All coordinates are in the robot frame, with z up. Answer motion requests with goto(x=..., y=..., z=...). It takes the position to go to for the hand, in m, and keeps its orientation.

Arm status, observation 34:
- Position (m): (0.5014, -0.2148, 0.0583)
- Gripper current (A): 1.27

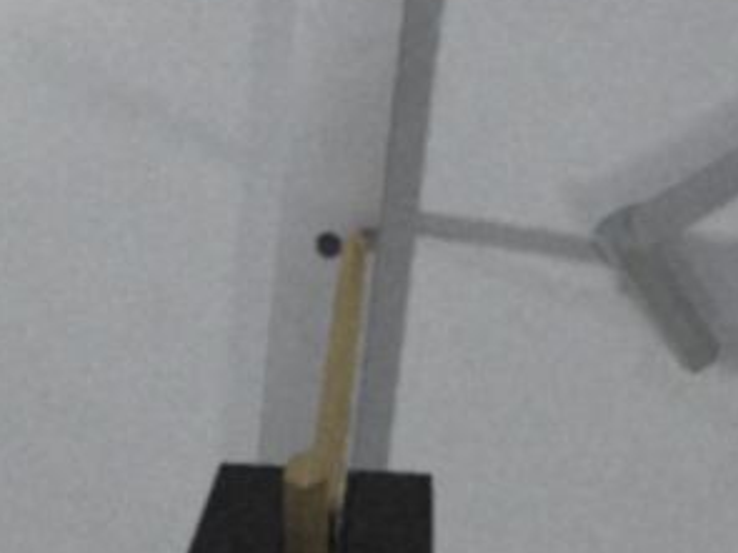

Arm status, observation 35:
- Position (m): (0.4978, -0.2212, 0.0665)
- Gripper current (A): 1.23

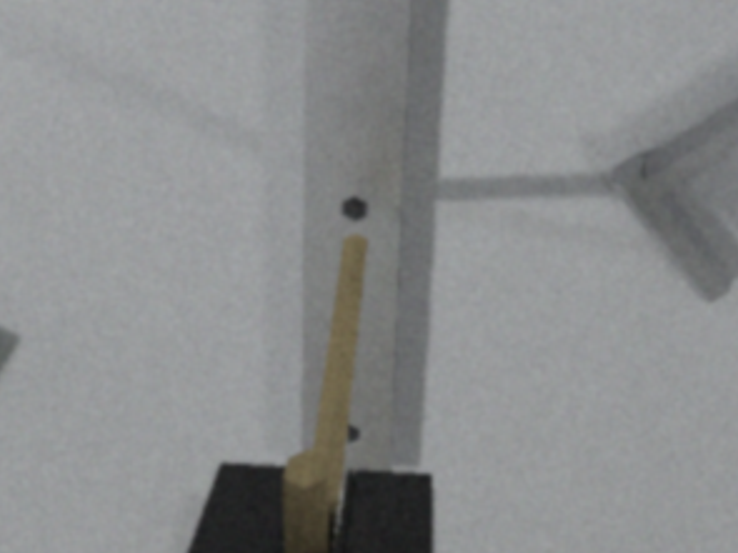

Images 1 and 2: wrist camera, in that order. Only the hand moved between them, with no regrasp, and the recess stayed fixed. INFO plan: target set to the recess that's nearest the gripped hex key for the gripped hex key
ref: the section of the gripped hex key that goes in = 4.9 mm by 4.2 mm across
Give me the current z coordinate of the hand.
0.0665 m

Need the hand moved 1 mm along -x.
goto(x=0.4968, y=-0.2212, z=0.0665)

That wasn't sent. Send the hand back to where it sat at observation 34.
goto(x=0.5014, y=-0.2148, z=0.0583)

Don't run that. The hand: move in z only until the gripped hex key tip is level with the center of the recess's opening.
goto(x=0.4978, y=-0.2212, z=0.0578)
